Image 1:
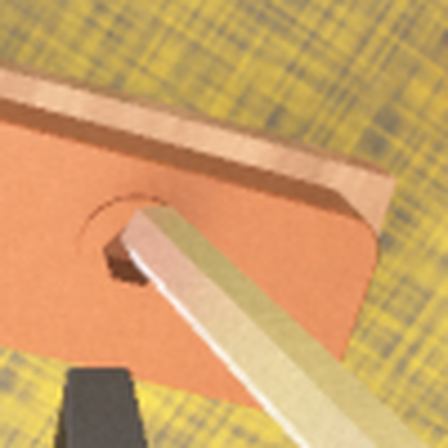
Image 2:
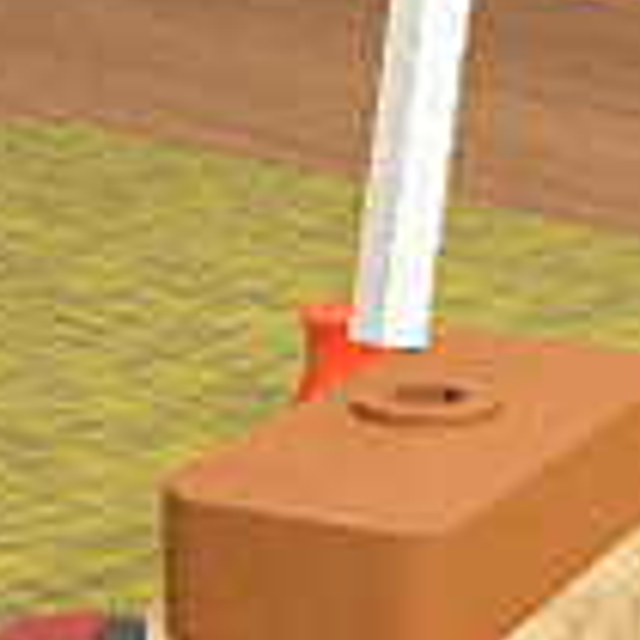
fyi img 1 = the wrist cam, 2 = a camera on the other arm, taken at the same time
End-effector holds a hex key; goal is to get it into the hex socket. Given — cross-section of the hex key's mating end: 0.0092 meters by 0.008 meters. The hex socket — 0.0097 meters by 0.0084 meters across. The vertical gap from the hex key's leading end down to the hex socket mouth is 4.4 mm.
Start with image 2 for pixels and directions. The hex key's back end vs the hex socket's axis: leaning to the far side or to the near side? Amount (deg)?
far side, 14.1 degrees
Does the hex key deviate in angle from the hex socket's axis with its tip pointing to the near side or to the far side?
near side
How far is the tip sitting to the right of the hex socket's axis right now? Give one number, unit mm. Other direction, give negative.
-4.3
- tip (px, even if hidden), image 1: (151, 232)
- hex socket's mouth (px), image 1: (135, 255)
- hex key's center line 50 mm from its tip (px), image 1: (314, 399)
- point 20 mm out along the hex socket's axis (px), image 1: (147, 303)
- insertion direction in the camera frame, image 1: [0.00, -0.28, 0.96]
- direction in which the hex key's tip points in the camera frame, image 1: [-0.26, -0.33, 0.91]
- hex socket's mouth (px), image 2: (426, 394)
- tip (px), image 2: (387, 349)
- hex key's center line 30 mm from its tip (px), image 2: (422, 72)
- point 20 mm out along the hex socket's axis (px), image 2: (430, 212)
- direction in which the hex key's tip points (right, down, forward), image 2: [-0.13, 0.99, 0.06]
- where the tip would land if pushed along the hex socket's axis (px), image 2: (386, 388)
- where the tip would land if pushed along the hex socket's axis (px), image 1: (148, 224)
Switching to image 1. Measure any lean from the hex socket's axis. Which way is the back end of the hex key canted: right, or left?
It's canted right.
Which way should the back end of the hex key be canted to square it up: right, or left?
It should be canted left.
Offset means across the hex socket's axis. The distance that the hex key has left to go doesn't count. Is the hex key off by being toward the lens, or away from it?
Toward the lens, 4.0 mm.
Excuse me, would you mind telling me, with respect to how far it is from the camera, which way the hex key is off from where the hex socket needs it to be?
Too near the camera
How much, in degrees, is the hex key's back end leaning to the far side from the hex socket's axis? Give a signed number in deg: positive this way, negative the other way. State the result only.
+7.8
